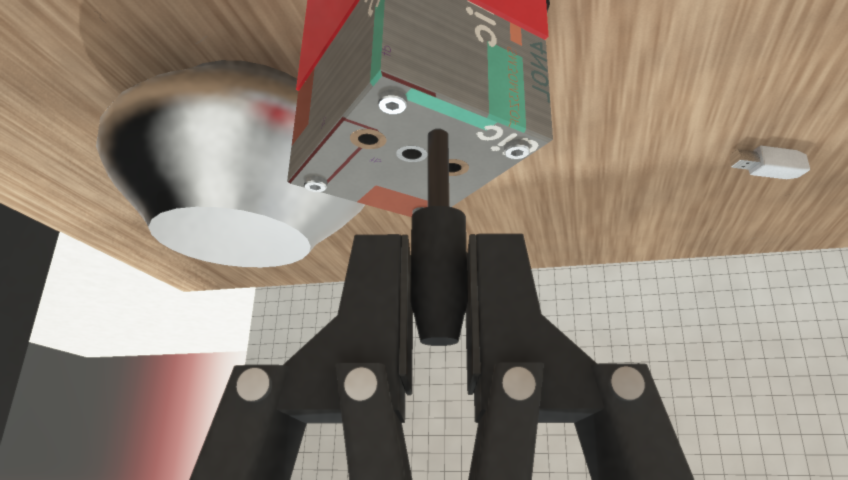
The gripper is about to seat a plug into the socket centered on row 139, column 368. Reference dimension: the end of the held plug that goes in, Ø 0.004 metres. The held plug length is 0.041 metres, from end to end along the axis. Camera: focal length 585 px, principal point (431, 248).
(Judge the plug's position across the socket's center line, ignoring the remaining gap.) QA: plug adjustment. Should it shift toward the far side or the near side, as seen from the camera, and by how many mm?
Far side, 13.4 mm
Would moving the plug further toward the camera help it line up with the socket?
No
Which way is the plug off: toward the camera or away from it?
Toward the camera, 13.4 mm.
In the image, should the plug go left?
Yes
